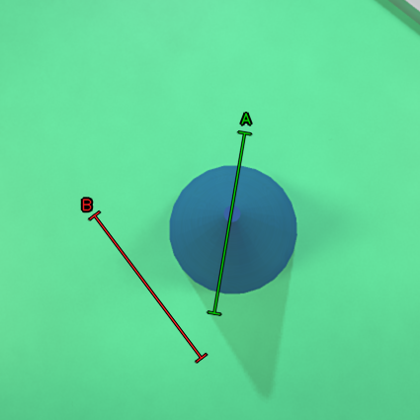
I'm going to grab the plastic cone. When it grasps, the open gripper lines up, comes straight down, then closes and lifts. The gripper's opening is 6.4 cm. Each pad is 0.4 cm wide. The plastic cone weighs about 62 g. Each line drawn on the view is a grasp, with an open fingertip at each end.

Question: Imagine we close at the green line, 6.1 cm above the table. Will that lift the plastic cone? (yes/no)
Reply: yes
